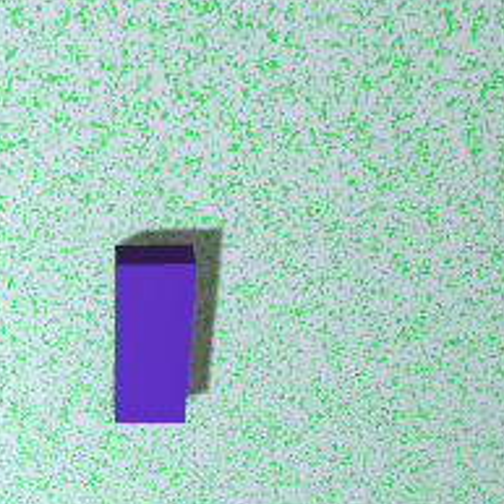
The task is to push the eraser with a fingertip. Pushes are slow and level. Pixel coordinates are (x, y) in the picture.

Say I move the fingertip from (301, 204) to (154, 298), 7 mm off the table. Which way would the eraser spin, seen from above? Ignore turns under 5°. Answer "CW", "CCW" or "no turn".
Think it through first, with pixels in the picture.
In the picture, it goes mostly left.
The center of mass is at (151, 338).
The push's line passes above the center of mass.
Pushing left, above the center of mass, turns it counterclockwise.
Answer: CCW
